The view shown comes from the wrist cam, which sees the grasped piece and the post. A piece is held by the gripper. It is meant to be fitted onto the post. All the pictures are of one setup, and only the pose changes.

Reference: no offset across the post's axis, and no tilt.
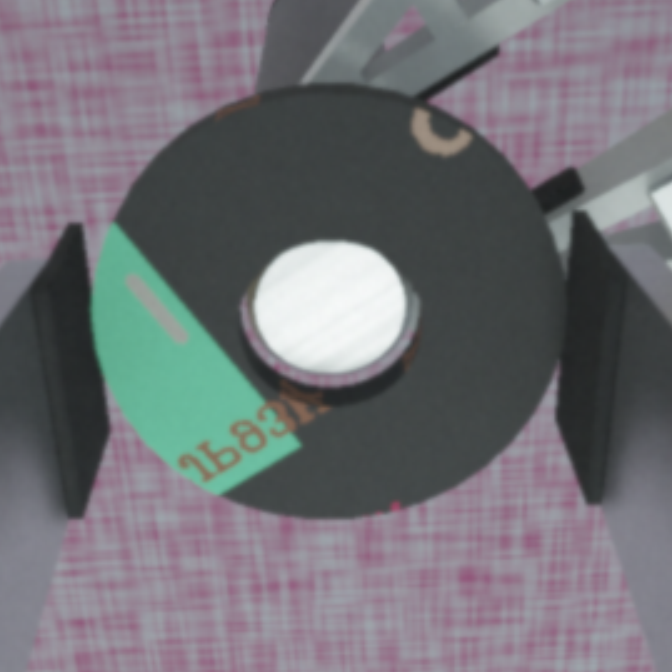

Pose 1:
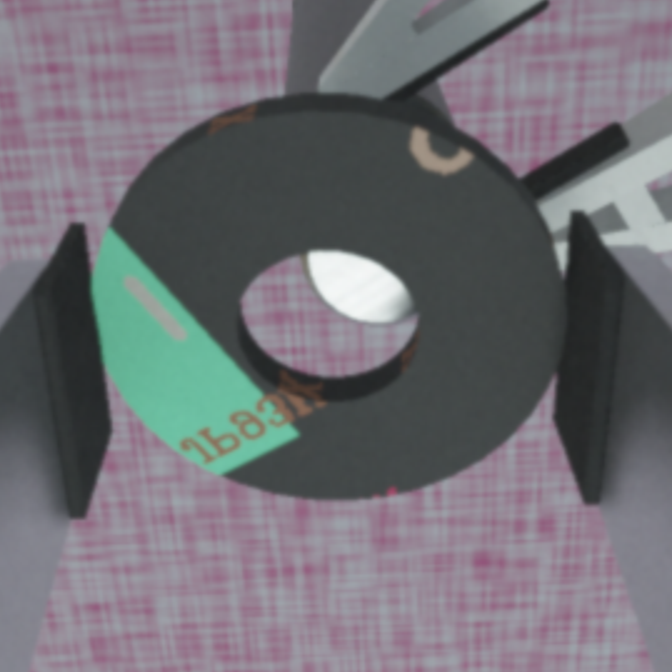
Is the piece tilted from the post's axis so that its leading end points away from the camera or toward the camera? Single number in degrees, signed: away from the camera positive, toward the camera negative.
-9

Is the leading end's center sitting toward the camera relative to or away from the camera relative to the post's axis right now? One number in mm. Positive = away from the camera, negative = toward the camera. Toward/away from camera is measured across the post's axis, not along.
3.1

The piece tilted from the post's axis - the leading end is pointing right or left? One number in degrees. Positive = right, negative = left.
4
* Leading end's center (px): (330,306)
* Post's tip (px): (383,256)

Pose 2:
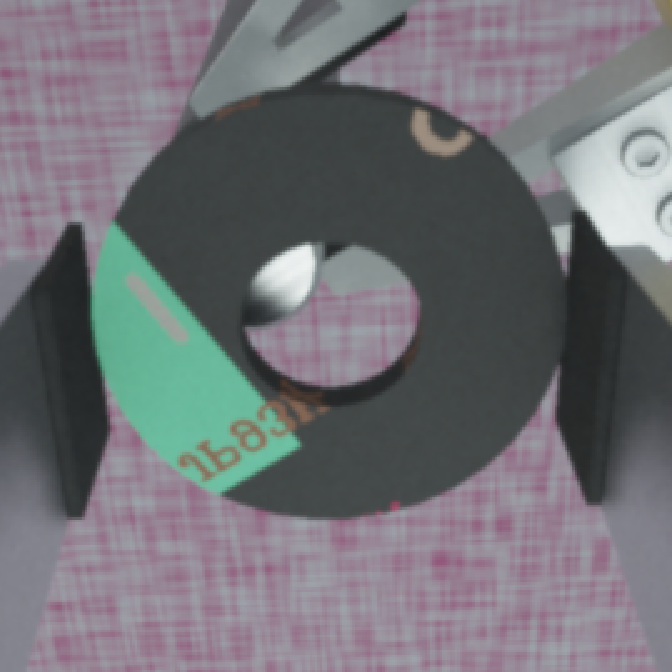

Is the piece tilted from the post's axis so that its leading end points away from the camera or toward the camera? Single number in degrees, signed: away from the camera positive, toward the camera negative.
0

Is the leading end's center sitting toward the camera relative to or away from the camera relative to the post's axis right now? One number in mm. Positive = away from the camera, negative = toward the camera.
0.9

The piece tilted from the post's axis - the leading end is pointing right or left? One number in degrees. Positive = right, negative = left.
0
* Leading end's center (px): (330,308)
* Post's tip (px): (243,265)

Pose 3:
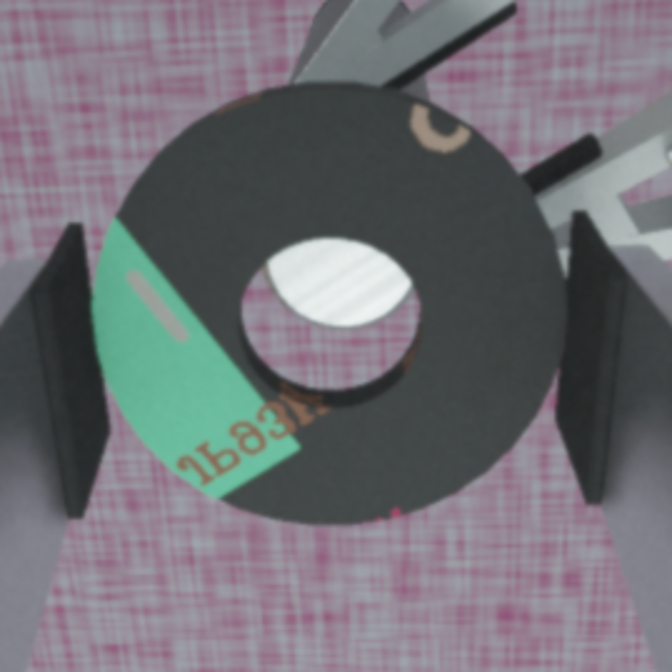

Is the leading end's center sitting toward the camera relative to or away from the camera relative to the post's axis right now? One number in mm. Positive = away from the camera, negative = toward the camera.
4.4

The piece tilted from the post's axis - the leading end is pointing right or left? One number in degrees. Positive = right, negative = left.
-2
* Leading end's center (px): (330,310)
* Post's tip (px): (341,257)

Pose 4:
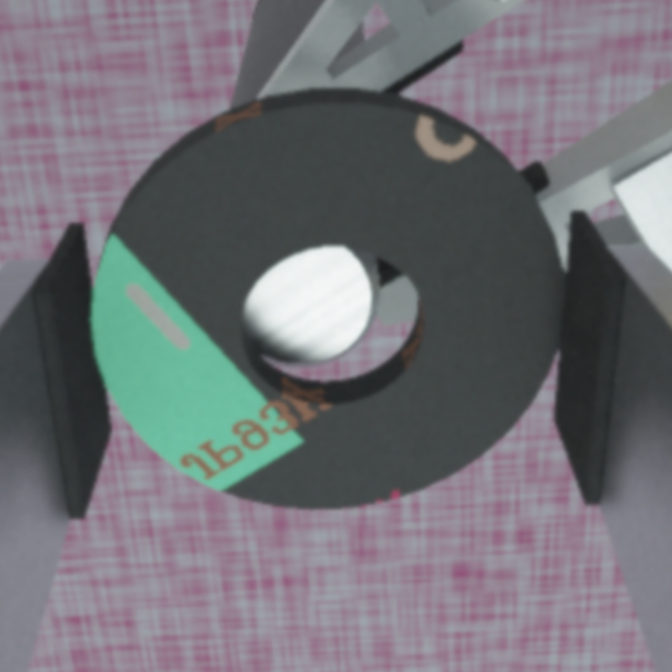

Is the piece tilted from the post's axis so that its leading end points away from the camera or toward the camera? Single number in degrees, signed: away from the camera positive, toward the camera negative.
-5

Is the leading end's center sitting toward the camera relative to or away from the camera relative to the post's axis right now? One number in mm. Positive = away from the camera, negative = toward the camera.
-0.5

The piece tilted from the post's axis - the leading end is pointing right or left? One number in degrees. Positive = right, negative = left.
-4
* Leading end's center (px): (329,307)
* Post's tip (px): (297,300)

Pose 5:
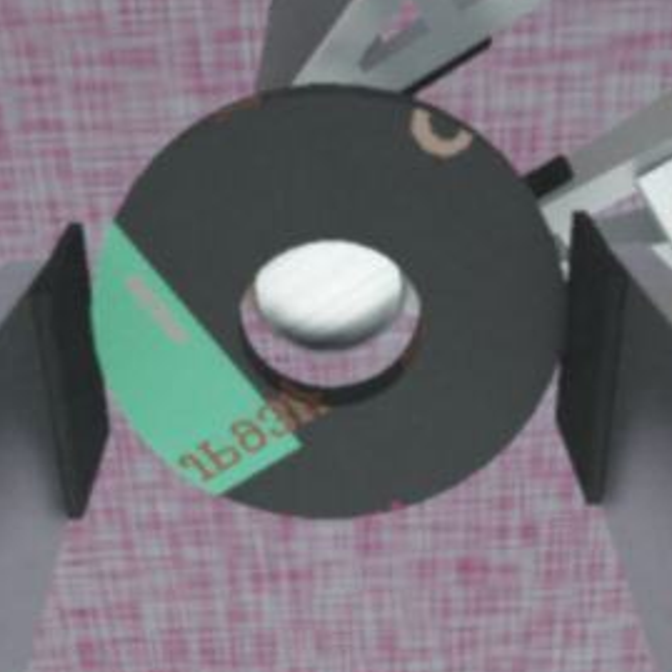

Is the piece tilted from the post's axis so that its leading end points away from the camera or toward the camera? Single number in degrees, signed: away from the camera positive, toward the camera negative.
0

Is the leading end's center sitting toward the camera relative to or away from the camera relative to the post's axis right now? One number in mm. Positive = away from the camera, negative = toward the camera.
-0.2

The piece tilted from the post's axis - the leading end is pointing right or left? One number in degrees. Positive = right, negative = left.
0
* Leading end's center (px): (330,308)
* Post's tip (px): (328,289)

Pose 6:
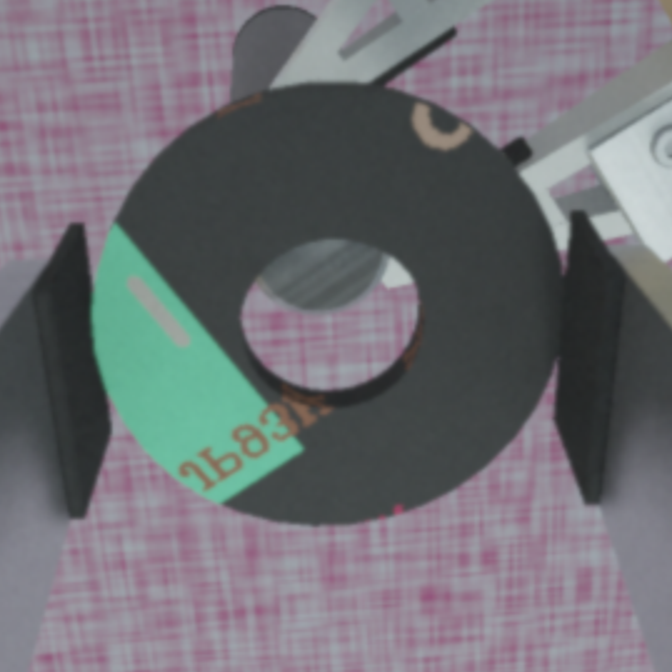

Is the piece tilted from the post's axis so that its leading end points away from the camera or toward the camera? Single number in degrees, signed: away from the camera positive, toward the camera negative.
-1

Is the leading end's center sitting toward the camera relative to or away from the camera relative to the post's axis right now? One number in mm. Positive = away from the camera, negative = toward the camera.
0.0

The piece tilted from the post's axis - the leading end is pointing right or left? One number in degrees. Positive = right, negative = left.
0
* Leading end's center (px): (330,310)
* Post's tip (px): (319,251)
